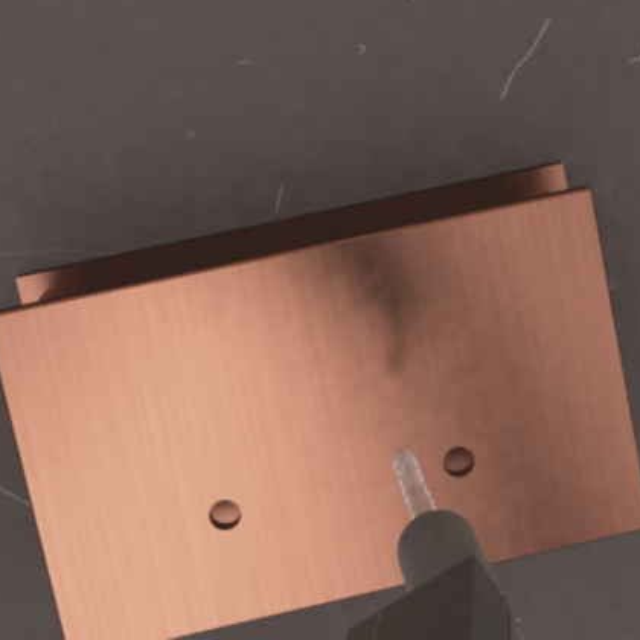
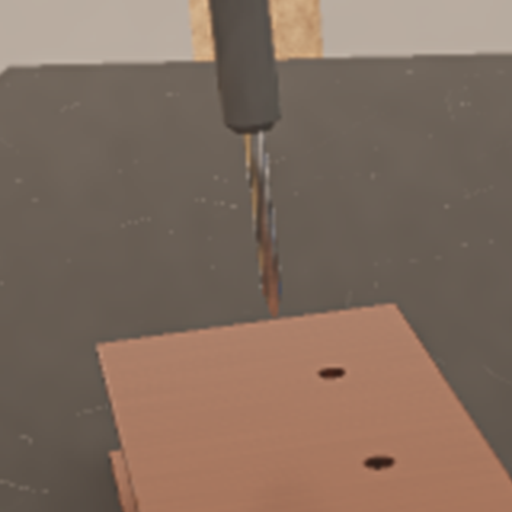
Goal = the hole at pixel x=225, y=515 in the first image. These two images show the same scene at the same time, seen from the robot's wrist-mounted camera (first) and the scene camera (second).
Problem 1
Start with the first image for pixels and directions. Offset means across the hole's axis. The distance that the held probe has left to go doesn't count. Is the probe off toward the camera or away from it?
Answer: toward
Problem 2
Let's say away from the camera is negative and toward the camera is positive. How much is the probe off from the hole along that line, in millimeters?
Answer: +16 mm
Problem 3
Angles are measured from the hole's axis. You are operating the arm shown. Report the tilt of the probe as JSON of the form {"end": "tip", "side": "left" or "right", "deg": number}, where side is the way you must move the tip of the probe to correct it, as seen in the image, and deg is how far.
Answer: {"end": "tip", "side": "right", "deg": 3.2}
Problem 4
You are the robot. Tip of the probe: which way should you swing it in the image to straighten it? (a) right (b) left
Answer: a
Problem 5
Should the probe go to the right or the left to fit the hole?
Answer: It should go to the left.
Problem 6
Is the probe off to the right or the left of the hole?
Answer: It's off to the right.
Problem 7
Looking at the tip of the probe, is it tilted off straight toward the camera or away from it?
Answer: Away
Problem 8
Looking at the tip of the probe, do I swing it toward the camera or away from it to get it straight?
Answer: Toward
